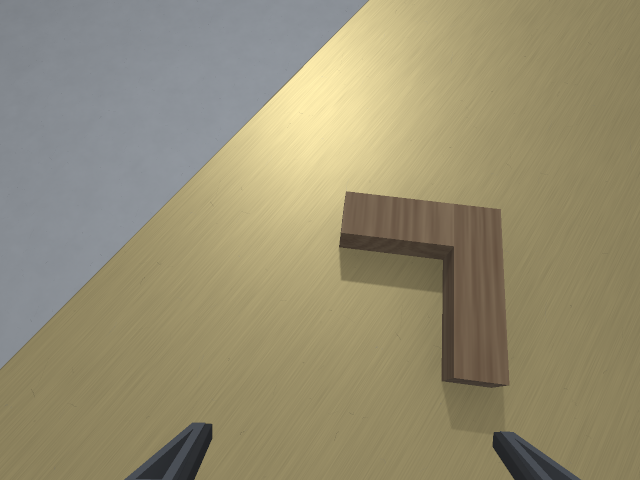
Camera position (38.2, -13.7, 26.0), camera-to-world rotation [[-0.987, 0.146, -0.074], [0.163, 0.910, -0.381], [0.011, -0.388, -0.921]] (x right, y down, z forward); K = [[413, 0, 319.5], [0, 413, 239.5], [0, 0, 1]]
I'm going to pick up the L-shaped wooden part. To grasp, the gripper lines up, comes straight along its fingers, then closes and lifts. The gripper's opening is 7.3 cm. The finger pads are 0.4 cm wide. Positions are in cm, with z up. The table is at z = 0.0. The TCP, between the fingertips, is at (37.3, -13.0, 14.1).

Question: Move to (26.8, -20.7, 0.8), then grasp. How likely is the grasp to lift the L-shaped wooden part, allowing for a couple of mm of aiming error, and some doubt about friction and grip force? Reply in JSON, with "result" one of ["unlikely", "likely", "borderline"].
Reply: {"result": "likely"}

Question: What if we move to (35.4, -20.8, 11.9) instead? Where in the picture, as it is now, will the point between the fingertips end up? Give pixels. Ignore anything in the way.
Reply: (357, 202)

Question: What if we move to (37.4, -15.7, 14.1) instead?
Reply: (332, 331)
